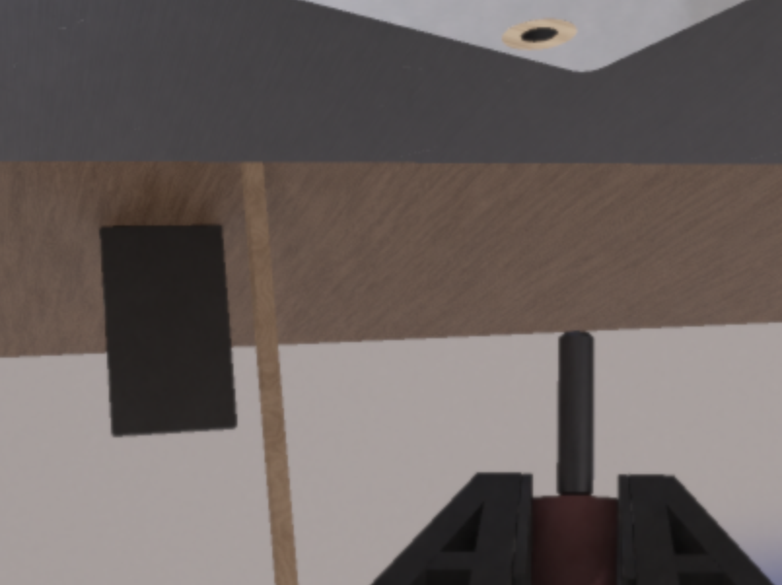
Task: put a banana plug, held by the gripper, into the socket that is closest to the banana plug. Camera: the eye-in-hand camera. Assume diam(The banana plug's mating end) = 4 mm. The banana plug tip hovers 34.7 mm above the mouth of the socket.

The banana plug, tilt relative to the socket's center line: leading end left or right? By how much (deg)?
right, 8 degrees
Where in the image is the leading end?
[576, 333]
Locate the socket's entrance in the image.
[539, 34]
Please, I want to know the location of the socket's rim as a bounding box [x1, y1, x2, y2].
[520, 26, 558, 42]
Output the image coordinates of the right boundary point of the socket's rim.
[558, 32]
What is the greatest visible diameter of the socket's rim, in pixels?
38 px
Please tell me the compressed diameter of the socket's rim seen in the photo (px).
15 px
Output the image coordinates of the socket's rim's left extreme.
[520, 37]
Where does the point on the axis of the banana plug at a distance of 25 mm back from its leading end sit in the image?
[574, 564]
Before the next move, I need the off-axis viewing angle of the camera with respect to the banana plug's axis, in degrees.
80 degrees
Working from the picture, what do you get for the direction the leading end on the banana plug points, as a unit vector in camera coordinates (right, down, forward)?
[0.01, -0.98, 0.19]
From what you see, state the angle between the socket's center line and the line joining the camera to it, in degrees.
67 degrees
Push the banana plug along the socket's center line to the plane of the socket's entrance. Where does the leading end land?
[539, 37]
